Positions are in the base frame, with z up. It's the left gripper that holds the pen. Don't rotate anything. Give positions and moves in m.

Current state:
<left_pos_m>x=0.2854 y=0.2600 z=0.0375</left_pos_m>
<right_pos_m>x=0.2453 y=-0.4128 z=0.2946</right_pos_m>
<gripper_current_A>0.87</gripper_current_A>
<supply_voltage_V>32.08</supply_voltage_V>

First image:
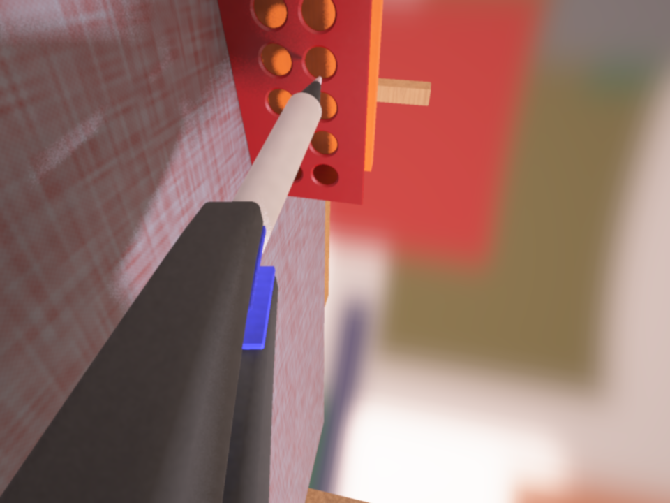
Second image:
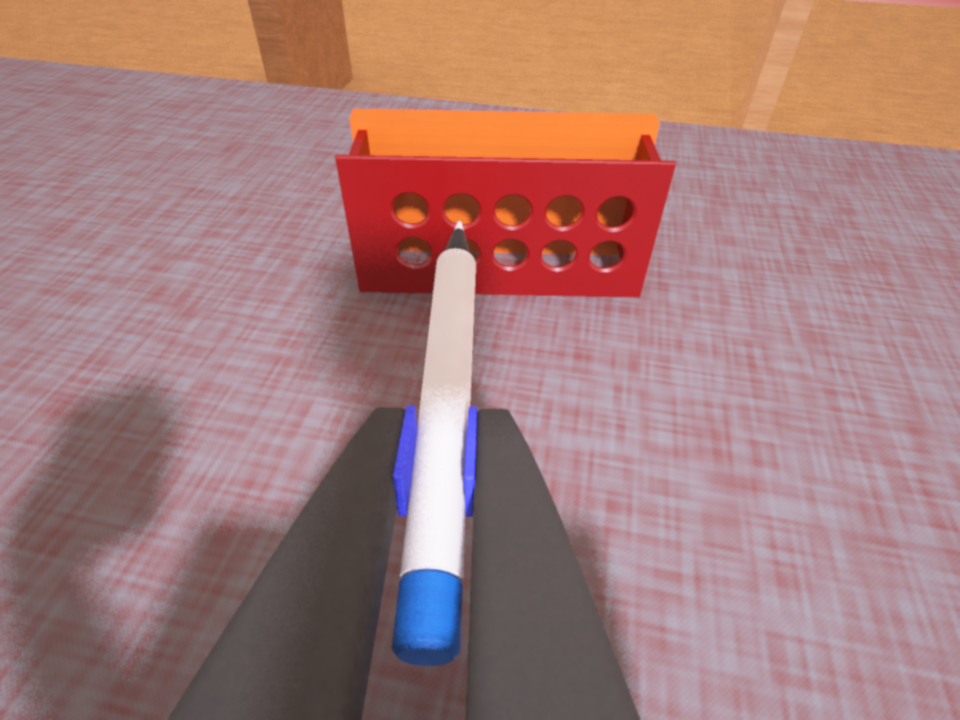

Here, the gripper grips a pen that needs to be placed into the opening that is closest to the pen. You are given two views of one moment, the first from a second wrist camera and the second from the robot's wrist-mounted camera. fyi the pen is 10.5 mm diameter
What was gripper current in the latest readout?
0.87 A

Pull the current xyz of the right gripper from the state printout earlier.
x=0.2453 y=-0.4128 z=0.2946
